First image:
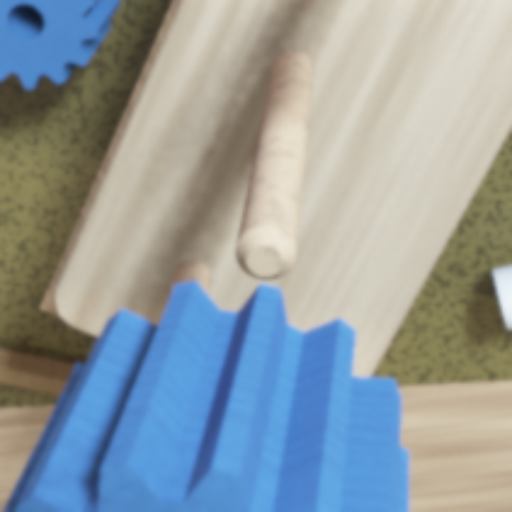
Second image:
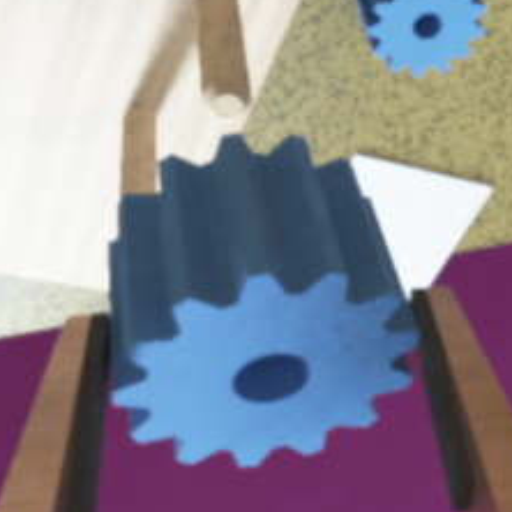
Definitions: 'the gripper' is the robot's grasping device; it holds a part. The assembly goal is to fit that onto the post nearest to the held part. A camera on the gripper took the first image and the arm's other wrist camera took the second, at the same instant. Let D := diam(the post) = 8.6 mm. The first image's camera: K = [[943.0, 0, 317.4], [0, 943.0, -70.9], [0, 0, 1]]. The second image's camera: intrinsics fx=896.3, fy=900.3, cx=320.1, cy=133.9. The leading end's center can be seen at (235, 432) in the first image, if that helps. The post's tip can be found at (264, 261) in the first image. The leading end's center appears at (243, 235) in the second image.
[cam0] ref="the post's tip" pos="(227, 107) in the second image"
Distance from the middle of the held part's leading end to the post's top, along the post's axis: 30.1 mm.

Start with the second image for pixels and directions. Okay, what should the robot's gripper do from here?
Tilt the part's rear end 4 deg left, pivoting on its leading end. Then push it straight on.
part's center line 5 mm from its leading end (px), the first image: (226, 469)
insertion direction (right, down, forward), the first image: [0.04, -0.26, 0.96]
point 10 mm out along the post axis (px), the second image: (231, 145)
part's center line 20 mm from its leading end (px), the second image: (266, 351)
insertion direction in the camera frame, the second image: [-0.14, -0.62, 0.78]
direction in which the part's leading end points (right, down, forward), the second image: [-0.21, -0.63, 0.75]
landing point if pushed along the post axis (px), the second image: (229, 106)
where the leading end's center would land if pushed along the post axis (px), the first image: (261, 262)
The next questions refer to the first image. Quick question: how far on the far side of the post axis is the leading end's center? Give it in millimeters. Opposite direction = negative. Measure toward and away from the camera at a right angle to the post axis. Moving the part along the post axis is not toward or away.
0.2
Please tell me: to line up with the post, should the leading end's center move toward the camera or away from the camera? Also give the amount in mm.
toward, 0.2 mm
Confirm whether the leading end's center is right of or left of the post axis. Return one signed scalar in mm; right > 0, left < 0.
-0.4
